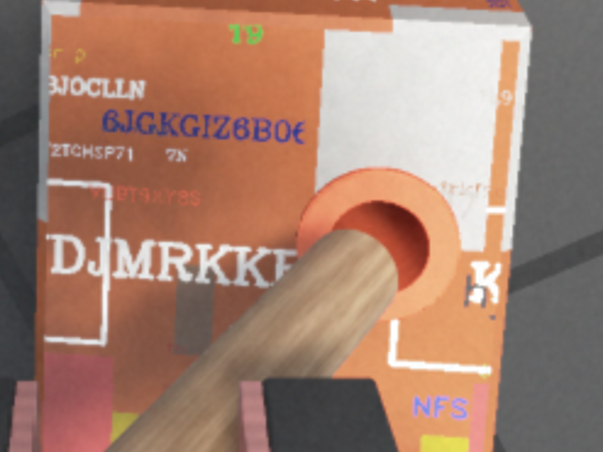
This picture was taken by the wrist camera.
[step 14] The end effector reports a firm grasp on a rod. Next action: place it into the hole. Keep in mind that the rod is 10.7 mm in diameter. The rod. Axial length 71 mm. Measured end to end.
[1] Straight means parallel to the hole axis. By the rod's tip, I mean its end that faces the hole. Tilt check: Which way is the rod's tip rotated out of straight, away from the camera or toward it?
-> The tip is rotated 4° away from the camera.
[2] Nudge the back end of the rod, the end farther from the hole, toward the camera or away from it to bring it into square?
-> Away from it
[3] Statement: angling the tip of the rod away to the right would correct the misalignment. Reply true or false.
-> false
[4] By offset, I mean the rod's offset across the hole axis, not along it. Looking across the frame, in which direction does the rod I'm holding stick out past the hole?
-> To the left.
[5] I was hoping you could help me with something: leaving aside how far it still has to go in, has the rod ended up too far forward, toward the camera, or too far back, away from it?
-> forward
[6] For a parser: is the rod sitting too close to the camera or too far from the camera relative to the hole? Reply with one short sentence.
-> It is too close to the camera.
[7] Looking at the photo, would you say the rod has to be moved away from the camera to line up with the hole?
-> Yes
